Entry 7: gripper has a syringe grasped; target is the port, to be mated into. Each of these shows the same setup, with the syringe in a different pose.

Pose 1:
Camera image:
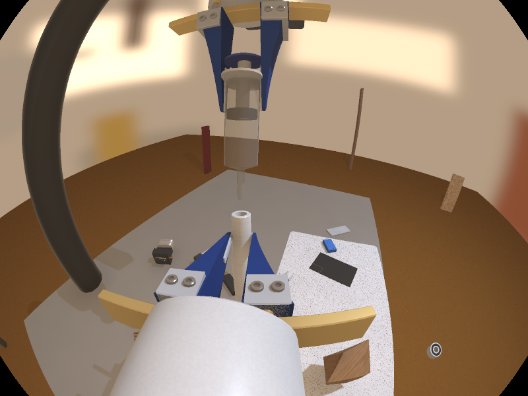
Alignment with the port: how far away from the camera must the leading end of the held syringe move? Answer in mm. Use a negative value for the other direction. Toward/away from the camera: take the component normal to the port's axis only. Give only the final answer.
-2
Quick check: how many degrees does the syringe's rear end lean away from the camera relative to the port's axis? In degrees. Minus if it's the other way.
0
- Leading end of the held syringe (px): [240, 199]
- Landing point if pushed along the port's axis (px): [241, 212]
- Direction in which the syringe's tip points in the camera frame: [-0.03, 0.96, 0.28]

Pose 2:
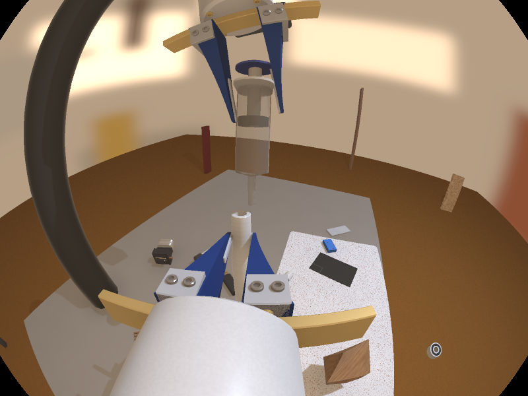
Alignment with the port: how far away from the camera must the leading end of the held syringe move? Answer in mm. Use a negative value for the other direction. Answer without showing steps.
-4
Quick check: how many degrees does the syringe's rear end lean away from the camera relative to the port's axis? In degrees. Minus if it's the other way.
0
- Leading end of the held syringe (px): [251, 204]
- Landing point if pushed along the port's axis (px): [251, 211]
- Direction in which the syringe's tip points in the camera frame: [-0.03, 0.96, 0.29]

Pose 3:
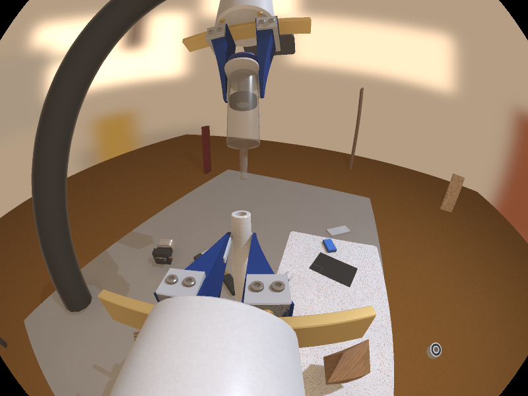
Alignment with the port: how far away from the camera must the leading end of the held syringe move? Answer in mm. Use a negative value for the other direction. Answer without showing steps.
1
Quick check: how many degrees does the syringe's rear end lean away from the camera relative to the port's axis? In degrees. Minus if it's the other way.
17
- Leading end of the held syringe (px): [243, 179]
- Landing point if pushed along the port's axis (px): [244, 214]
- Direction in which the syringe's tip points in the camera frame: [0.03, 1.00, -0.02]

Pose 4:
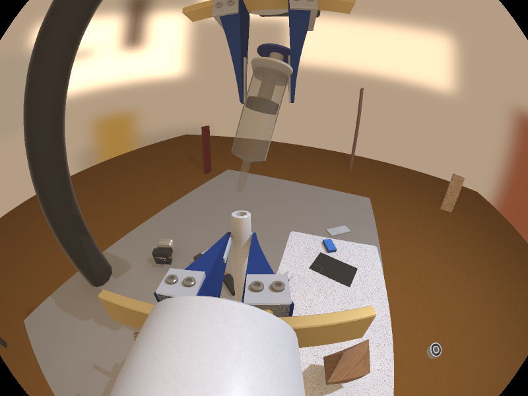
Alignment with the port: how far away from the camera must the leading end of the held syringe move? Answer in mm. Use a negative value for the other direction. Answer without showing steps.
1
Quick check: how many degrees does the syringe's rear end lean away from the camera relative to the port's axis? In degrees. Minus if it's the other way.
-2
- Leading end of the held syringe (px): [239, 190]
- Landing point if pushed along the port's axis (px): [240, 214]
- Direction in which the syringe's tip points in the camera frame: [-0.26, 0.92, 0.28]

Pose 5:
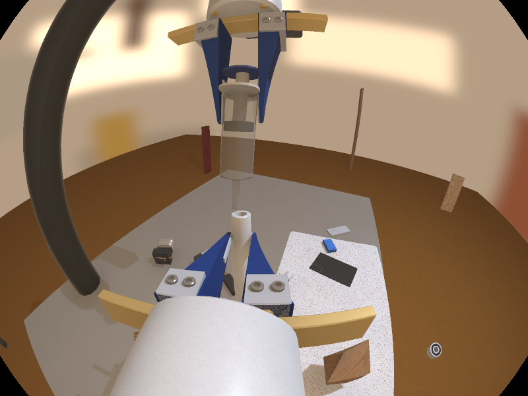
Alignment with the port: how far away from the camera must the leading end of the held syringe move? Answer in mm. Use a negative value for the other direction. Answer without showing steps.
-5
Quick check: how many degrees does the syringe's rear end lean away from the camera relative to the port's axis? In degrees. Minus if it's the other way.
-1
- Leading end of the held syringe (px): [235, 208]
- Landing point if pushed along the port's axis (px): [235, 211]
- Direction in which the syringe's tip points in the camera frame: [-0.07, 0.96, 0.28]

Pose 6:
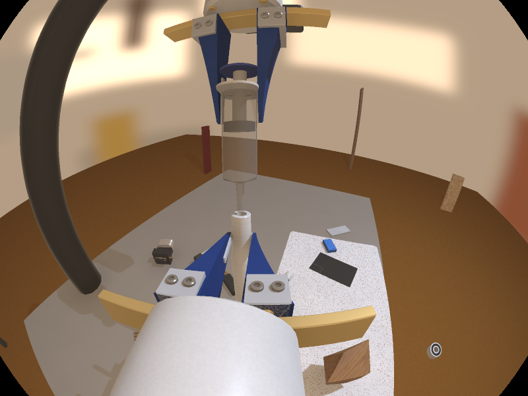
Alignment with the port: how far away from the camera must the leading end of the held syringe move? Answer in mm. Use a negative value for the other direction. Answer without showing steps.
0
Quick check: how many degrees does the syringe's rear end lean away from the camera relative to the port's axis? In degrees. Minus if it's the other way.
0
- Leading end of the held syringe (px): [240, 211]
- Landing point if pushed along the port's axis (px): [240, 213]
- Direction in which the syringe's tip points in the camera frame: [-0.01, 0.96, 0.28]

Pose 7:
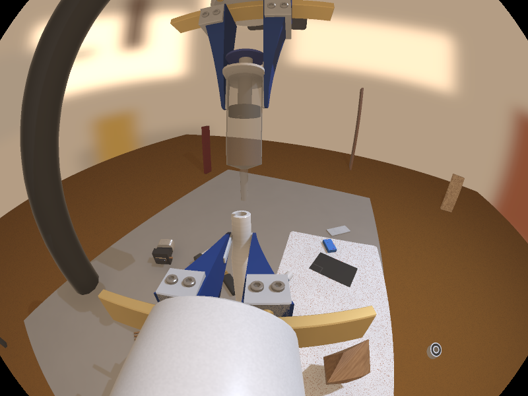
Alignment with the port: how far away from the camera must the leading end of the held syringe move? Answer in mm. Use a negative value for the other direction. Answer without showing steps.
4
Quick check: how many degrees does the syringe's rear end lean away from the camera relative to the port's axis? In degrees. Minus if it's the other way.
2
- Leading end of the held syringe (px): [244, 200]
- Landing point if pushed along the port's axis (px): [244, 215]
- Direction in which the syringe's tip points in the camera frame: [-0.01, 0.97, 0.25]

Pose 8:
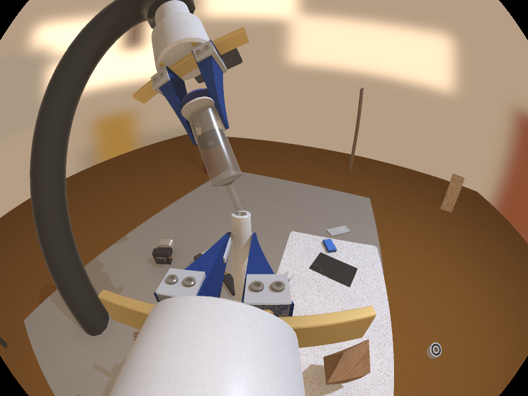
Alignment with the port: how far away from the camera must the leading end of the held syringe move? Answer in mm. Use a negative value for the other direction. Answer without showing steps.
-1
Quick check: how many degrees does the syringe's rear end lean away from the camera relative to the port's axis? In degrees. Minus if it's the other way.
20
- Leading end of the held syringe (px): [239, 211]
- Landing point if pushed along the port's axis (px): [240, 213]
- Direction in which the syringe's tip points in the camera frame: [0.38, 0.92, -0.01]
